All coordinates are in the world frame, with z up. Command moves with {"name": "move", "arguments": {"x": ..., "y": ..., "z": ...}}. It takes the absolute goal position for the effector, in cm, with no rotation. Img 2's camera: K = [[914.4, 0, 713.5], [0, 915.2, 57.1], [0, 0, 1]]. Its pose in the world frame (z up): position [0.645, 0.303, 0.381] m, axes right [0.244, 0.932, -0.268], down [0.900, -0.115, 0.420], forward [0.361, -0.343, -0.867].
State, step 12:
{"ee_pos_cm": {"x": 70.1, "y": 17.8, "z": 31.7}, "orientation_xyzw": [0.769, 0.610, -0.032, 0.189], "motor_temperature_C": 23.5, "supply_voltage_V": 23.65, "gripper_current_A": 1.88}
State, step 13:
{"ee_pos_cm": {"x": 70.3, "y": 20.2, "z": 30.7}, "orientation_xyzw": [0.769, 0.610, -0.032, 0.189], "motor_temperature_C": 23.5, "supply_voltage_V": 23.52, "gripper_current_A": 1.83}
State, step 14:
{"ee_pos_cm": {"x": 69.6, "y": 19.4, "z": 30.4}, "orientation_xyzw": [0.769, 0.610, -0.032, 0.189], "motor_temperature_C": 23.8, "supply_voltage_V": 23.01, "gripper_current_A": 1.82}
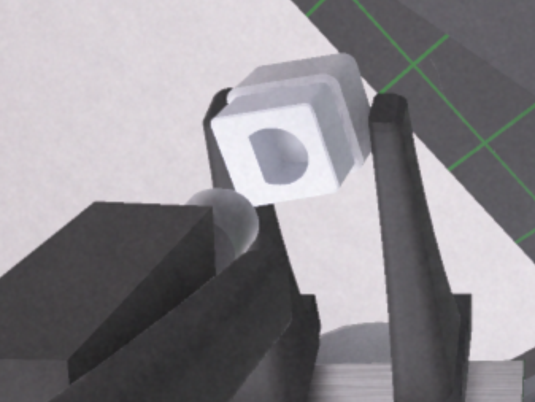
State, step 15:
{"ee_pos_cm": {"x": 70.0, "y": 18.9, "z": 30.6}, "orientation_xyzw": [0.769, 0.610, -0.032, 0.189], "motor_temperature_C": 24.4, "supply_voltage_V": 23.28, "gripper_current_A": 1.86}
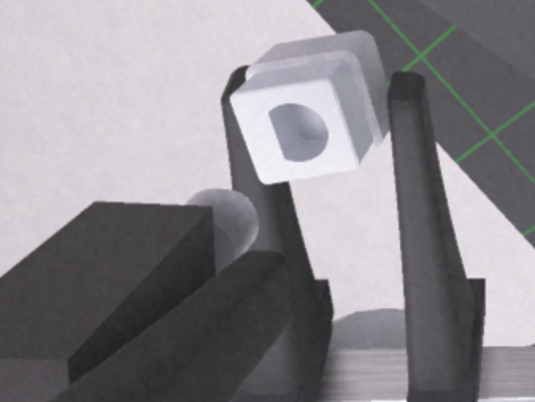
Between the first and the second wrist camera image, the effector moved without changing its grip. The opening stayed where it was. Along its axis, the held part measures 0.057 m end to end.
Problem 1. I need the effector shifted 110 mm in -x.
{"name": "move", "arguments": {"x": 59.0, "y": 18.9, "z": 30.6}}
